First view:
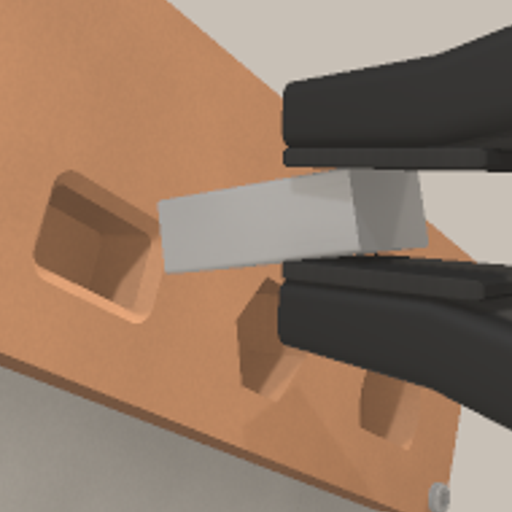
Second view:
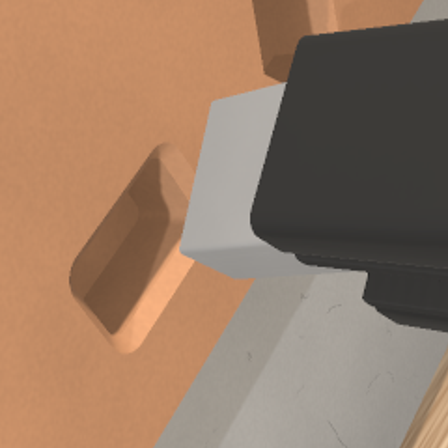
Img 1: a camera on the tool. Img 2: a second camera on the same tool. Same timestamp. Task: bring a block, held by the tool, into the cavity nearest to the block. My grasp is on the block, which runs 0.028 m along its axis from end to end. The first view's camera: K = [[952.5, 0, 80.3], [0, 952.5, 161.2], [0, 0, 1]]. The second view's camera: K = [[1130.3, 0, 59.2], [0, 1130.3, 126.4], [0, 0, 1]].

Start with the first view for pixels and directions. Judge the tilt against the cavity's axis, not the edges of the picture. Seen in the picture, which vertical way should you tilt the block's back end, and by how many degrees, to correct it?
Down, 8°
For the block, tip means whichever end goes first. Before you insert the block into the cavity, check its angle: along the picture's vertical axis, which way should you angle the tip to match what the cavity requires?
Up
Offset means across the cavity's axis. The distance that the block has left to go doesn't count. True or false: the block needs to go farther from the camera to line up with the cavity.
False
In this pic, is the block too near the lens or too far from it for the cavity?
Too far
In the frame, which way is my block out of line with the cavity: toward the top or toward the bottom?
top
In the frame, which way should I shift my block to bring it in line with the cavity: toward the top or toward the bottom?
bottom
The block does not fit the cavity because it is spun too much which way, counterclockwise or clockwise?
counterclockwise
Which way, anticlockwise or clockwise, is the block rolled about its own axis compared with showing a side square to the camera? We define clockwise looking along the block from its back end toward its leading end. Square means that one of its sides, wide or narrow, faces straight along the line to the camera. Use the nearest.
Clockwise
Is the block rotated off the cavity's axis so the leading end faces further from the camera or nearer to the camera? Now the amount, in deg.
Nearer, 4°
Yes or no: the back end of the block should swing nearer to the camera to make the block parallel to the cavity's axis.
Yes
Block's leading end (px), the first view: (203,235)
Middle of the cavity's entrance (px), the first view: (105,249)
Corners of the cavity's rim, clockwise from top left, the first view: (65,180), (162,237), (142,313), (40,262)
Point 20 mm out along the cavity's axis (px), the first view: (213,255)
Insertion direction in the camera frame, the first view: [-0.69, 0.03, 0.72]
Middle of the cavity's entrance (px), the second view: (147,246)
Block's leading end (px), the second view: (225,189)
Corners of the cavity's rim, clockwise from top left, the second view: (166,151), (210,216), (127,343), (76,278)
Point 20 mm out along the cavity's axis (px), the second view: (270,255)
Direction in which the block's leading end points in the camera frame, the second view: [-0.57, 0.15, 0.80]
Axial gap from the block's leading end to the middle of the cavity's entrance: 13 mm
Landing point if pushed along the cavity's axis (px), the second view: (151,187)
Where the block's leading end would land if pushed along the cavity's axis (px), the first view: (139,233)
